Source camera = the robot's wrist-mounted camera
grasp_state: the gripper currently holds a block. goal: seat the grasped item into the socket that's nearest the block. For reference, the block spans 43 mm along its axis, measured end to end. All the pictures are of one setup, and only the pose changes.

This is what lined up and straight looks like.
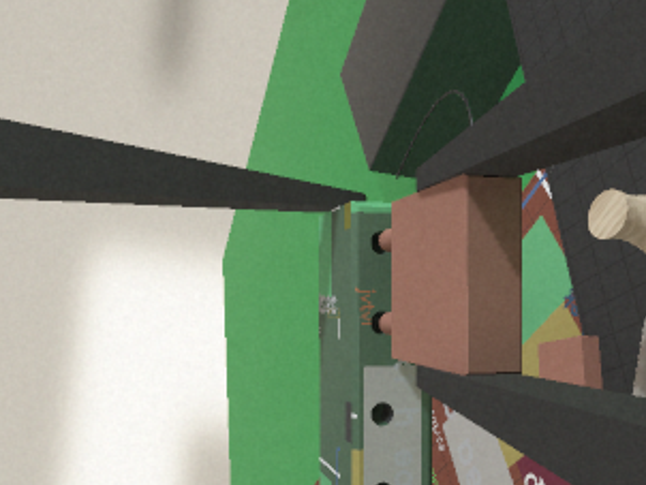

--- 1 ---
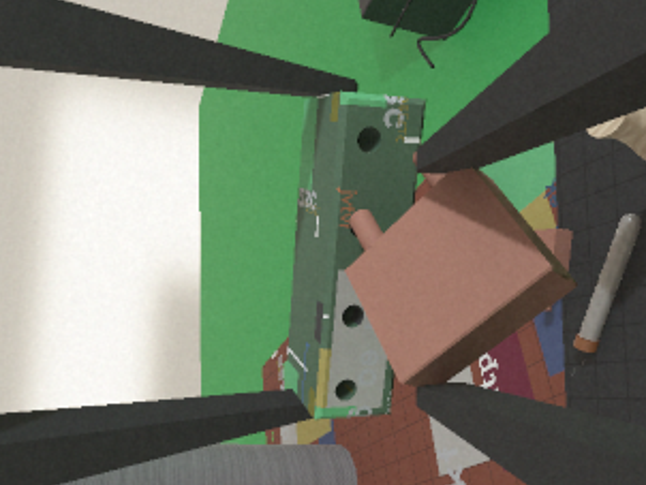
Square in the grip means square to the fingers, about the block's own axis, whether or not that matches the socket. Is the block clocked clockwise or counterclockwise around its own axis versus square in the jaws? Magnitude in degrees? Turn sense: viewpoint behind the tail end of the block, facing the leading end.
clockwise, 23°
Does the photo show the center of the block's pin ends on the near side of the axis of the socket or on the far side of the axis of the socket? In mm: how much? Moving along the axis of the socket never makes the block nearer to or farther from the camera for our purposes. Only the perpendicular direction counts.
far side, 2.6 mm
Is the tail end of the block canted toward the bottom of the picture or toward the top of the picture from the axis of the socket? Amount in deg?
down, 32°

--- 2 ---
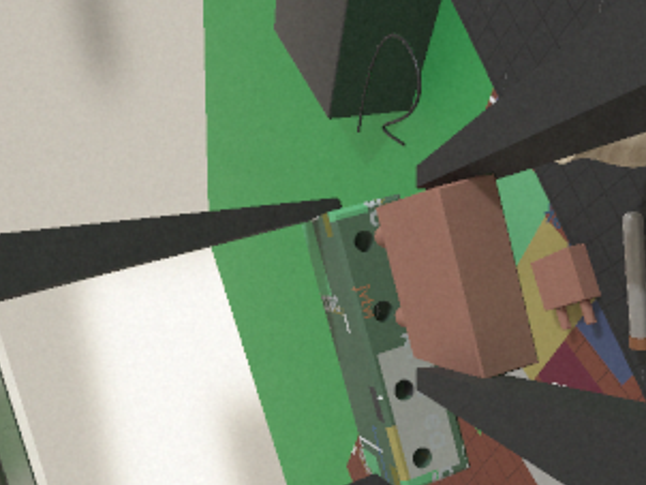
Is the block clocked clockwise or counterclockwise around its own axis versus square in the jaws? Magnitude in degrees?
counterclockwise, 16°
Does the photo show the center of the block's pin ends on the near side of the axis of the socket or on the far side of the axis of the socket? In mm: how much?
near side, 2.1 mm
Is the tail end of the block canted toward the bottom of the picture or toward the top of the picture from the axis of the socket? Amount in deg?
down, 2°

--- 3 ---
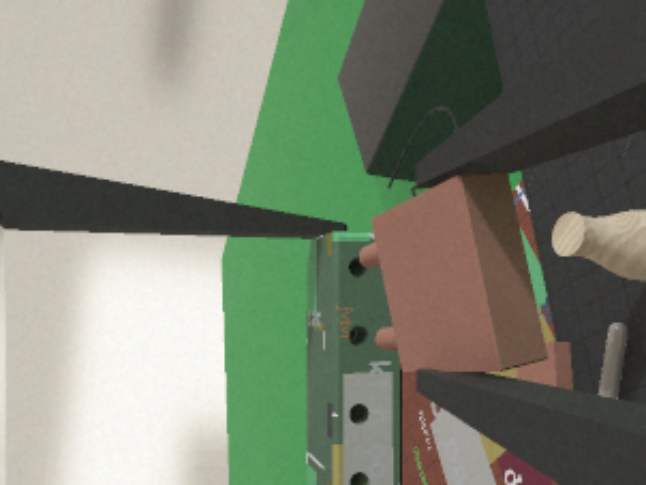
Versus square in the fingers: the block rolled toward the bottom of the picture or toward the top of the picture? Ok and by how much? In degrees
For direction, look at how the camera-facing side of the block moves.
down, 9°
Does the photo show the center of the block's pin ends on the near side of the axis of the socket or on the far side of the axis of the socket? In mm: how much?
near side, 6.3 mm
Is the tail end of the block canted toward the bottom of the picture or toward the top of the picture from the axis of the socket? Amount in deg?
up, 7°

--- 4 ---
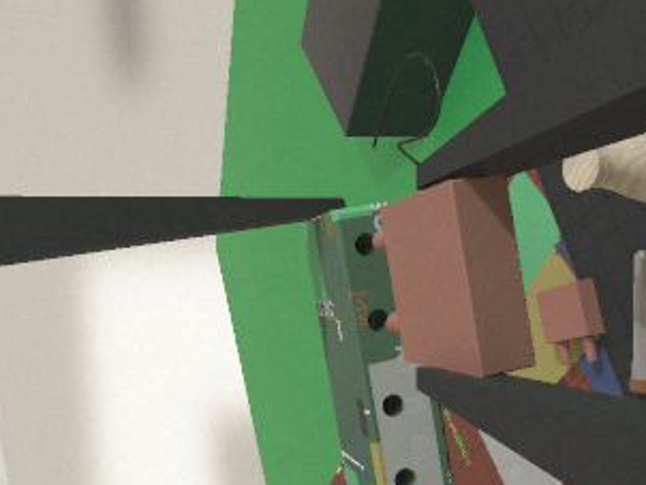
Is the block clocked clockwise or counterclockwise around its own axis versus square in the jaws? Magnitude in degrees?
counterclockwise, 10°
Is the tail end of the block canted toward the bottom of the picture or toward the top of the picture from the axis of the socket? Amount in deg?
0°

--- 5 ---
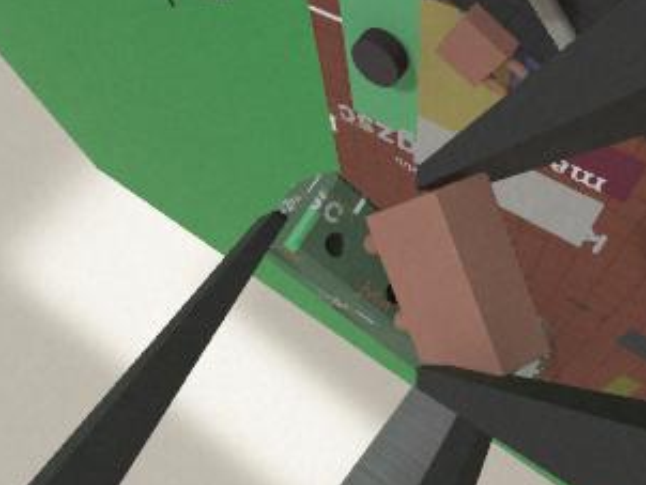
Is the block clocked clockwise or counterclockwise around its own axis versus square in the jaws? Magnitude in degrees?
counterclockwise, 23°
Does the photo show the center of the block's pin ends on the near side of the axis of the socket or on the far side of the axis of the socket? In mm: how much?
far side, 5.1 mm
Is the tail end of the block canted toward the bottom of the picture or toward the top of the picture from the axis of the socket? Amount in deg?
up, 4°

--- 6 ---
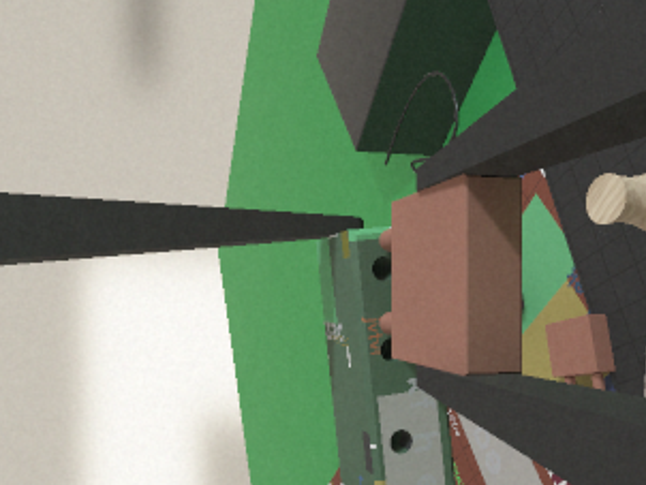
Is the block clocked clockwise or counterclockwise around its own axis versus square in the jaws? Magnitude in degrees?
0°
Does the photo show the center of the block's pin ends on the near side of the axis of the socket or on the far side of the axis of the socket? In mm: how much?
near side, 0.1 mm
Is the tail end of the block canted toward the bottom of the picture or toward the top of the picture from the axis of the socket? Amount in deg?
0°

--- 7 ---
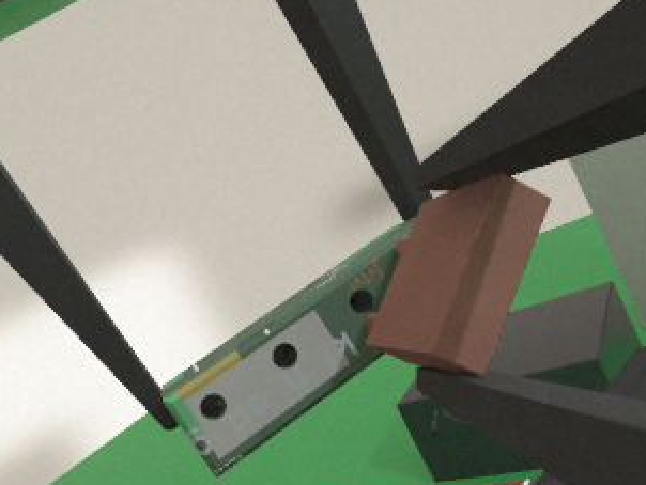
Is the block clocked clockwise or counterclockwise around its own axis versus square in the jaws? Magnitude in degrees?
clockwise, 24°
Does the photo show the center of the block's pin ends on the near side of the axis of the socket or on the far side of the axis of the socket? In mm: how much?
near side, 1.2 mm
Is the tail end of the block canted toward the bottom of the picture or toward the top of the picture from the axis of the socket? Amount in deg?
0°
